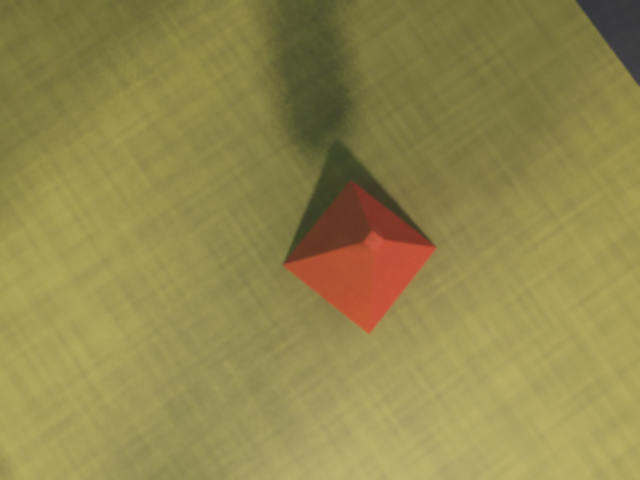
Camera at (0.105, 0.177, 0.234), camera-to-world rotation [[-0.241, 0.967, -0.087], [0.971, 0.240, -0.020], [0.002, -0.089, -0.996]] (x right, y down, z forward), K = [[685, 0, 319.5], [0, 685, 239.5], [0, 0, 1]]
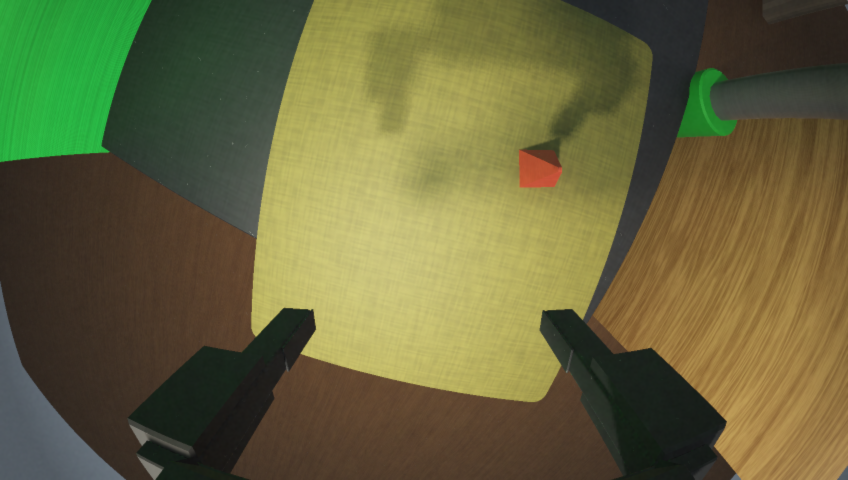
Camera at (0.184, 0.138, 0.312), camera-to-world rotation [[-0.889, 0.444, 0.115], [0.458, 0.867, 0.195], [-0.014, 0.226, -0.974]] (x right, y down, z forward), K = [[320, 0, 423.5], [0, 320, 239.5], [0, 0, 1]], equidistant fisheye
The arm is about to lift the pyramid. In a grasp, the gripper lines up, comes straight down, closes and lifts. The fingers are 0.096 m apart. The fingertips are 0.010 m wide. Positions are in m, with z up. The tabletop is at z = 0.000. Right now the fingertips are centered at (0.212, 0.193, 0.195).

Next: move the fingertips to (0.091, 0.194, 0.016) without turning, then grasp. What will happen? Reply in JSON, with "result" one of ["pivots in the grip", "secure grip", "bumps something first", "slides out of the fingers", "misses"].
{"result": "secure grip"}

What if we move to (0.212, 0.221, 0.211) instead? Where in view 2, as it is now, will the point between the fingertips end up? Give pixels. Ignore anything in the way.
(459, 394)

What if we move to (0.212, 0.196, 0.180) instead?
(430, 313)
